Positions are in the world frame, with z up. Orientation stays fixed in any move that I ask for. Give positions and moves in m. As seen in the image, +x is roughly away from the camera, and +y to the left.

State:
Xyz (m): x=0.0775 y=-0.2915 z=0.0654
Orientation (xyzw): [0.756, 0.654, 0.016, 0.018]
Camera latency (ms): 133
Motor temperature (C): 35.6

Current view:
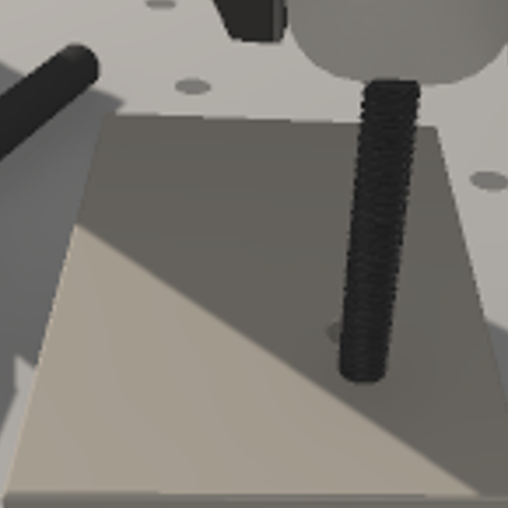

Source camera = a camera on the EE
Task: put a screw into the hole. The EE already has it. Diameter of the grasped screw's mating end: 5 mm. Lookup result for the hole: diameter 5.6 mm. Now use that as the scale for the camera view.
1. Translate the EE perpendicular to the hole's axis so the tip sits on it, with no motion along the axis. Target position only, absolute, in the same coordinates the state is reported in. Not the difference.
x=0.0856 y=-0.2912 z=0.0654

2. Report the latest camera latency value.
133 ms
